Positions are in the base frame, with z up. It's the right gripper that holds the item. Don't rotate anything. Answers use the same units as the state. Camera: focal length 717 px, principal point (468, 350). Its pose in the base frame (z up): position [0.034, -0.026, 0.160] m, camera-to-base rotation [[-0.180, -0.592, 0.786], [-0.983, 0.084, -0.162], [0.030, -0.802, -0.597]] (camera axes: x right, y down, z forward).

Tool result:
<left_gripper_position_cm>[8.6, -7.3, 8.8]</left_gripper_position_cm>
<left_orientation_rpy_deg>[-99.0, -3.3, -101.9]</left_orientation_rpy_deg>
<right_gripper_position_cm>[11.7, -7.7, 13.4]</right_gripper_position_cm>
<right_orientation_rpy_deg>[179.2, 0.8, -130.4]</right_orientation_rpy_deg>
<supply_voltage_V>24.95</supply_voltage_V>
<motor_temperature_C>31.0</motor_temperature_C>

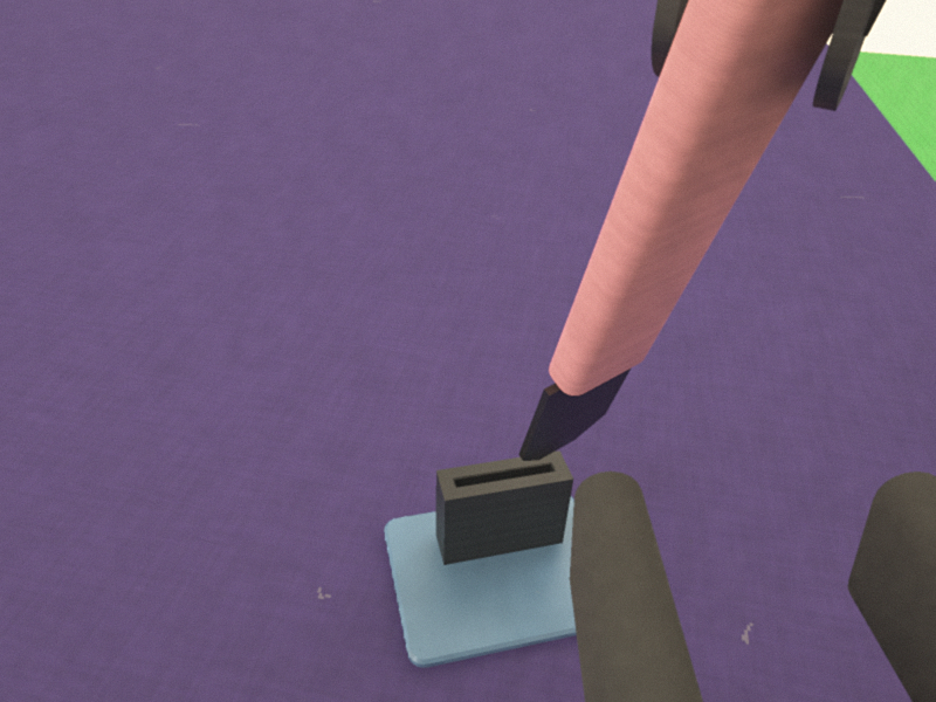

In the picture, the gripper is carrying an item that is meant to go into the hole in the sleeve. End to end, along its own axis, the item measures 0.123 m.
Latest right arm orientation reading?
[179.2, 0.8, -130.4]

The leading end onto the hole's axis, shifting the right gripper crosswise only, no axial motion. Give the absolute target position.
[11.9, -6.5, 13.4]
